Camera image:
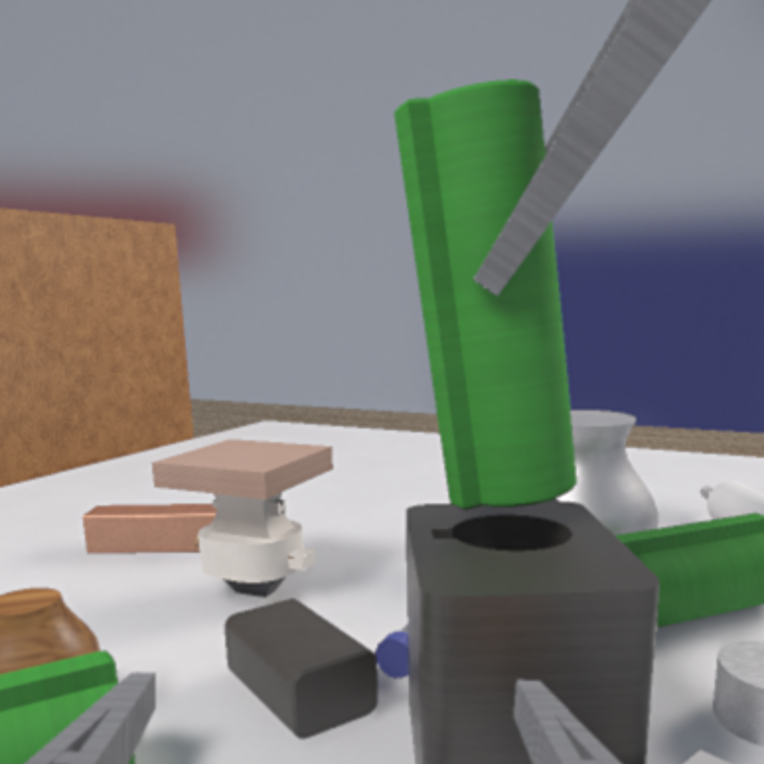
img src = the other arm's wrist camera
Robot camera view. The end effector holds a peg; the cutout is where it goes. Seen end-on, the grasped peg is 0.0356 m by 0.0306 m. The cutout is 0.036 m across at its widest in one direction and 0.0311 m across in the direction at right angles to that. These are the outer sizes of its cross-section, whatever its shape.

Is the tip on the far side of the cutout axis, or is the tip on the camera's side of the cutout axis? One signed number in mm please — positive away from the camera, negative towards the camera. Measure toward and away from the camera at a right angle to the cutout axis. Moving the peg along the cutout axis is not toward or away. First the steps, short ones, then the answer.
Tip at (521, 491), cutout at (511, 531)
Gap along the axis ≈ 6.9 mm
Pushed straight in, it lands at (520, 515)
Its miss has a component of 16.5 px away from the camera
Scale that way ≈ 1.1 px/mm
Offset = 16.5 / 1.1 = 15.0 mm
Answer: +15.0

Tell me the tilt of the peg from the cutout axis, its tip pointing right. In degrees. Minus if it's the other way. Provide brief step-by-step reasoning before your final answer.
Tip at (521, 491)
50 mm back along its center line: (499, 306)
If it were straight, that would be at (525, 304)
The difference has a component of 25.7 px left
At about 3.92 px/mm, that's 25.7 / 3.92 = 6.6 mm
Its upper end leans asin(6.6 / 50) = 8° that way, so its tip points right
Answer: +8

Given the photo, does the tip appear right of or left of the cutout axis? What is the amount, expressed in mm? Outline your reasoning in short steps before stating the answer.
Tip at (521, 491), cutout at (511, 531)
Gap along the axis ≈ 6.9 mm
Pushed straight in, it lands at (520, 515)
Its miss has a component of 9.1 px right
Scale that way ≈ 3.78 px/mm
Offset = 9.1 / 3.78 = 2.4 mm
Answer: 2.4 mm right

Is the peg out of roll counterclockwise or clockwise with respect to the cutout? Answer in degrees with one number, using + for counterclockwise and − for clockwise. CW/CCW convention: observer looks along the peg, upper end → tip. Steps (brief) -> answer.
Across its tip, its midline runs from (468, 506) to (570, 477)
Matched to the cutout, that would run from (461, 500) to (580, 481)
So it's rolled about 22° counterclockwise
Answer: +22
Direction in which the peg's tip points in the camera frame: [0.15, 0.96, 0.25]
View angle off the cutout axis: 72 deg
